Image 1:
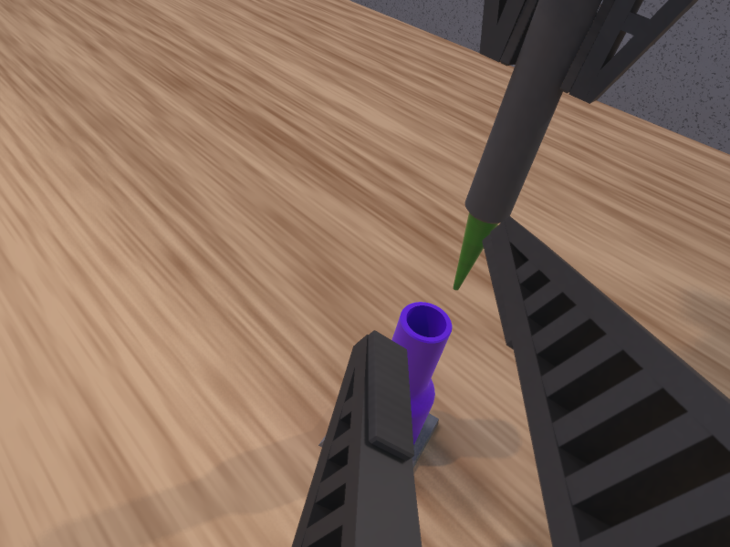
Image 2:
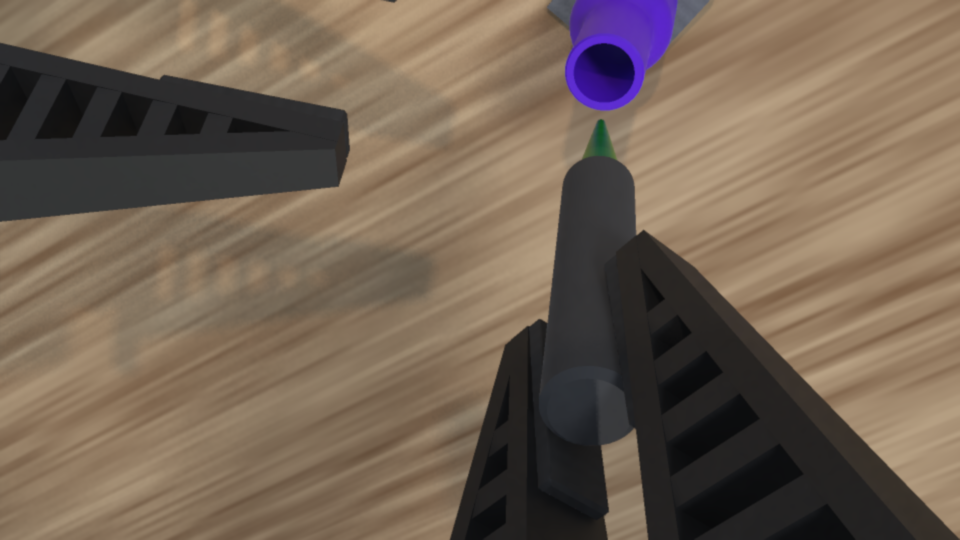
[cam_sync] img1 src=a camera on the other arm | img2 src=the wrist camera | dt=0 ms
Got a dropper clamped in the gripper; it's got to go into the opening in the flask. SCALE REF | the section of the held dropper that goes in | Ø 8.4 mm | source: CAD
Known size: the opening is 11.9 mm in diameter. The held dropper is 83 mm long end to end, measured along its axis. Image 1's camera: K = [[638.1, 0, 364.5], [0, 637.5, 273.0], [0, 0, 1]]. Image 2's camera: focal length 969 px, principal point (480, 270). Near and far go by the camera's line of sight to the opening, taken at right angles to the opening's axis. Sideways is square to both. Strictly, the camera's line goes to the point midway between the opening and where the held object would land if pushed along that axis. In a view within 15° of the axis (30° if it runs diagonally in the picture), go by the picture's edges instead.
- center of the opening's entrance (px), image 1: (426, 321)
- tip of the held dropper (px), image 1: (455, 288)
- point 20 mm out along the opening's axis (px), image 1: (445, 273)
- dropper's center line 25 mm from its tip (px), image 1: (484, 215)
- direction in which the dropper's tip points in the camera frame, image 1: [-0.20, 0.76, 0.62]
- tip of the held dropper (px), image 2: (600, 123)
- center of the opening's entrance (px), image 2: (604, 73)
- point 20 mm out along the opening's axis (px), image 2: (591, 107)
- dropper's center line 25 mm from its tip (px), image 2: (598, 183)
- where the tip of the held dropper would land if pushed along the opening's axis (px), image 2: (608, 100)
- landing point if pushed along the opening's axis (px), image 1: (443, 318)

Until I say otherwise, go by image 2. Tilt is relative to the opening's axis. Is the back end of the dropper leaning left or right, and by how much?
Right, 6°

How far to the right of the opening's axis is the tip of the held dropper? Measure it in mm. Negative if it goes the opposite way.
2.4

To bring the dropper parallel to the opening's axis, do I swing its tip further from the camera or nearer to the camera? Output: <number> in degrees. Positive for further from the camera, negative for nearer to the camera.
1

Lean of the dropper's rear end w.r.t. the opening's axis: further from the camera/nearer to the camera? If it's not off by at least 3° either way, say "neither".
neither

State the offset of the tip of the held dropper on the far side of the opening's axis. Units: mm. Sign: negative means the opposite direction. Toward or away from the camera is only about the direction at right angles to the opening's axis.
5.0
